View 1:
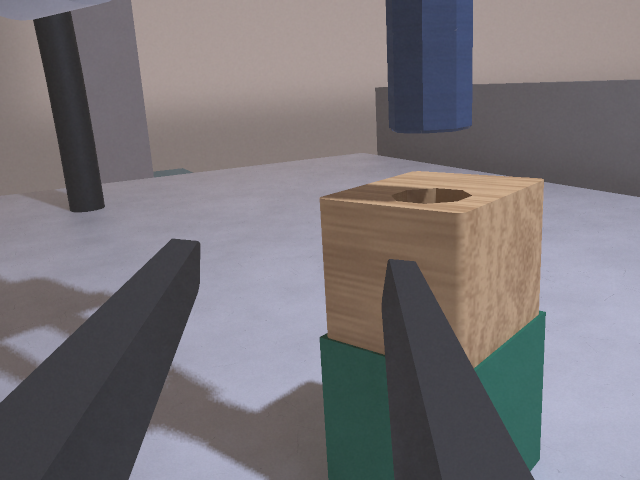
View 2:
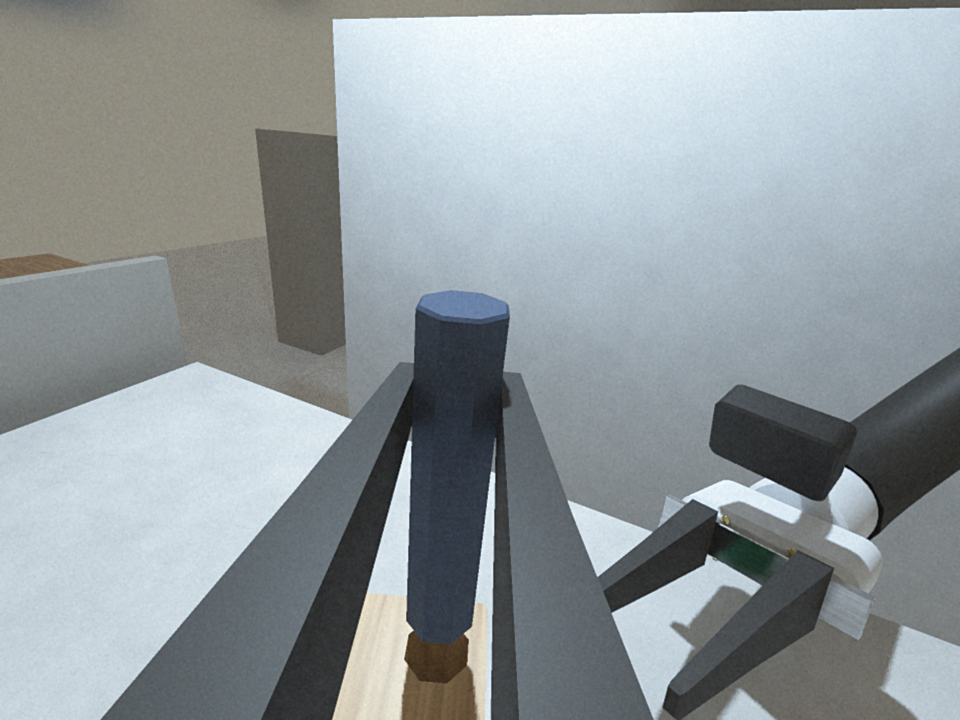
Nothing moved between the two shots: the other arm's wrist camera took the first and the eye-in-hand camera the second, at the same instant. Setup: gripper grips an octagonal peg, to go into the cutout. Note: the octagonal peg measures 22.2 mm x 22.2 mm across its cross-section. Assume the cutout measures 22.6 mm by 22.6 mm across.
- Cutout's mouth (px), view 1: (430, 195)
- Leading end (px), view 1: (429, 129)
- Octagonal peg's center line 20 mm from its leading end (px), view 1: (428, 58)
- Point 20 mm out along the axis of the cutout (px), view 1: (429, 127)
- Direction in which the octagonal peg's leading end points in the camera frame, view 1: [0.06, 0.96, 0.26]
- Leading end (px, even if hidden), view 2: (440, 613)
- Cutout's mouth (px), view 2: (437, 649)
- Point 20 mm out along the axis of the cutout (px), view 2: (439, 612)
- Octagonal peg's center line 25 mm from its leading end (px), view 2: (444, 560)
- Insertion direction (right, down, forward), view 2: [-0.09, 0.90, 0.42]
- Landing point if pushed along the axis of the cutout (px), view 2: (437, 649)
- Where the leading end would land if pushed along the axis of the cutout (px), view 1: (430, 195)
